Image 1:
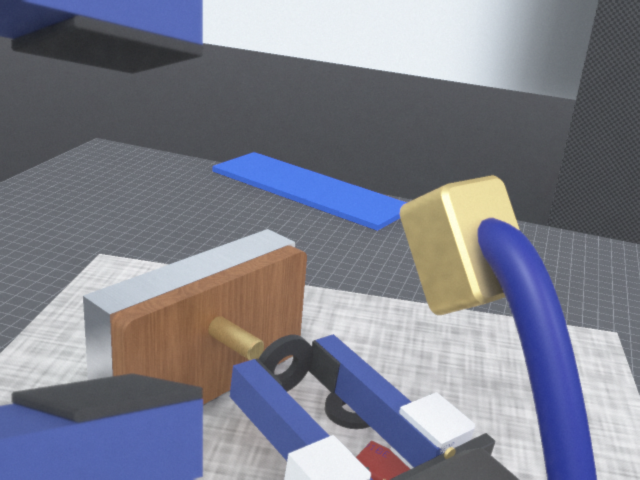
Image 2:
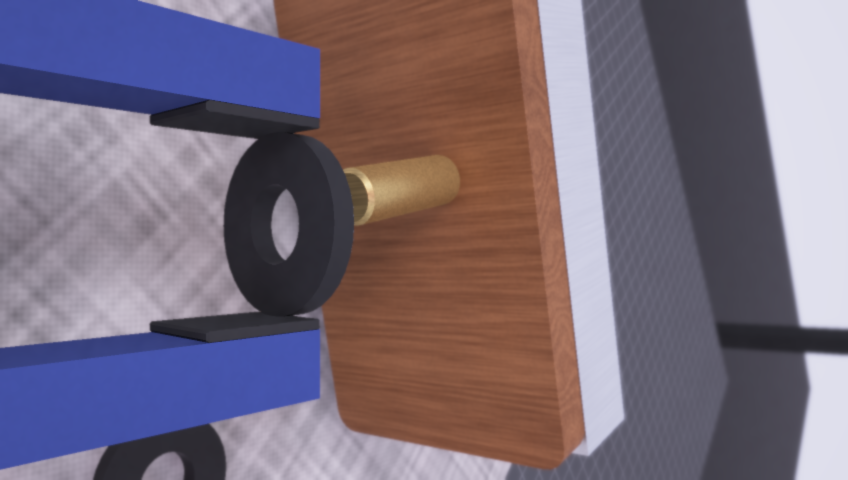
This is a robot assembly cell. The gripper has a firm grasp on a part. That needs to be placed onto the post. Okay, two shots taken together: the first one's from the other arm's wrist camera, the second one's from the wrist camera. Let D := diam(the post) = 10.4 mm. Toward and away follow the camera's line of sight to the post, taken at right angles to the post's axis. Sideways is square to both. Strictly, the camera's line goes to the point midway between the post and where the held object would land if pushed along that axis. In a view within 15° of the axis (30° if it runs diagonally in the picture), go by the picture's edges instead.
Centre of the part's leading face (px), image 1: [281, 362]
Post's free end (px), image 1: [256, 350]
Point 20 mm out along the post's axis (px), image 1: [288, 370]
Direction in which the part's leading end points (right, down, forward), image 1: [-0.60, -0.44, 0.67]
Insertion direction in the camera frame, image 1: [-0.74, -0.34, 0.58]
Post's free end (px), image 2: [349, 197]
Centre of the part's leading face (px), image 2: [294, 224]
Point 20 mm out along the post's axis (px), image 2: [260, 214]
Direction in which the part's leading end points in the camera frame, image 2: [0.67, 0.00, 0.75]
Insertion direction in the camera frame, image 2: [0.60, -0.18, 0.78]
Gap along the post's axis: 12.8 mm
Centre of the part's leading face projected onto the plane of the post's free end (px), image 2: [348, 212]
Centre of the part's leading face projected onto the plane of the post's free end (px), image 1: [261, 350]

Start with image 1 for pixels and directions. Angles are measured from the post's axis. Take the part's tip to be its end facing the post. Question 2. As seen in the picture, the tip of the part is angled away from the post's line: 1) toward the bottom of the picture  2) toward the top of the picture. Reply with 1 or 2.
2

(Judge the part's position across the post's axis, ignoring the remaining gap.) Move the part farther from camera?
No

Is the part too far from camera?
Yes

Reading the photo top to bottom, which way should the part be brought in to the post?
Toward the bottom

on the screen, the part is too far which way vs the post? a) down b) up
b

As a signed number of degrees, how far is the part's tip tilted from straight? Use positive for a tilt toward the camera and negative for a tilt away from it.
-5°

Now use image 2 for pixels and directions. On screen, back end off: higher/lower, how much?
Higher, 11°

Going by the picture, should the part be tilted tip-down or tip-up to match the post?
tip-up

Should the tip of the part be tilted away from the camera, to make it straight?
Yes
